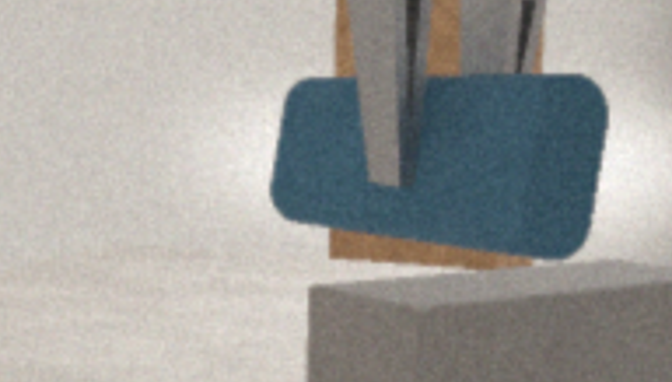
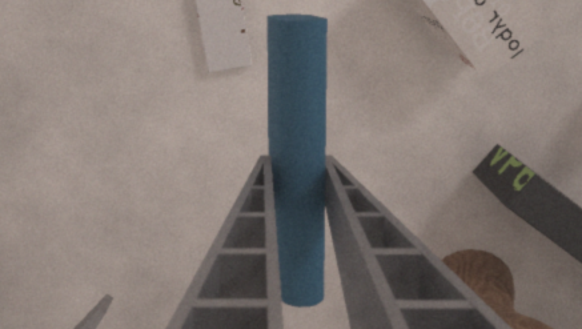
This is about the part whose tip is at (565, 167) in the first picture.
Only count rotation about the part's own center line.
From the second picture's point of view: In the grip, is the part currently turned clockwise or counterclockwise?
counterclockwise
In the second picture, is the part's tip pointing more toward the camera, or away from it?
away
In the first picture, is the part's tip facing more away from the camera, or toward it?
toward
